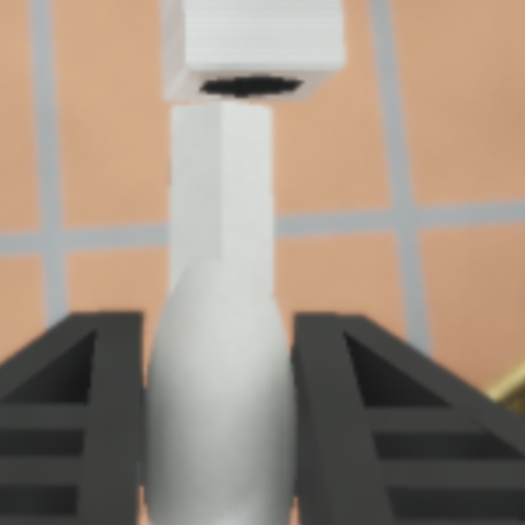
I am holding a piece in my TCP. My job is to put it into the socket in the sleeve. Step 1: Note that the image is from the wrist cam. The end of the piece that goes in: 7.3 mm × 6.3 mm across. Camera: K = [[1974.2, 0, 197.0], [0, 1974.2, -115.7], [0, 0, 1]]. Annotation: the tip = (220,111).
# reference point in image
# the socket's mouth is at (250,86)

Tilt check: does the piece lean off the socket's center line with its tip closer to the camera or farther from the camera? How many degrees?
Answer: farther, 1 degree

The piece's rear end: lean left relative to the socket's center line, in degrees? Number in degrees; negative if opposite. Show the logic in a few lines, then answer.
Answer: Tip at (220,111)
20 mm back along its center line: (219,437)
If it were straight, that would be at (232,437)
The difference has a component of 12.8 px left
At about 16.51 px/mm, that's 12.8 / 16.51 = 0.8 mm
Its rear end leans asin(0.8 / 20) = 2° that way, so its tip points right
Answer: 2

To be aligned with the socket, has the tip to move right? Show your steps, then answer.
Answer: Tip at (220,111), socket at (250,86)
Gap along the axis ≈ 2.5 mm
Pushed straight in, it lands at (219,73)
Its miss has a component of 30.8 px left
Scale that way ≈ 15.36 px/mm
Offset = 30.8 / 15.36 = 2.0 mm
Answer: yes

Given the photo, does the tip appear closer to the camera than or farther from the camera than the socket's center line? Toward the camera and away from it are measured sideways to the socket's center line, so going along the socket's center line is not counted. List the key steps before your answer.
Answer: Tip at (220,111), socket at (250,86)
Gap along the axis ≈ 2.5 mm
Pushed straight in, it lands at (219,73)
Its miss has a component of 14.2 px closer to the camera
Scale that way ≈ 3.04 px/mm
Offset = 14.2 / 3.04 = 4.7 mm
Answer: closer

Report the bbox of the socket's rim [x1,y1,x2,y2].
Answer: [198, 75, 304, 97]

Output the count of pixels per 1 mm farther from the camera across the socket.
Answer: 2.9

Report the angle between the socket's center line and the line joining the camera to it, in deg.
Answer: 79 degrees

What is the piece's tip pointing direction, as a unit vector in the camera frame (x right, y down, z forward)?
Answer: [0.01, -0.95, 0.31]
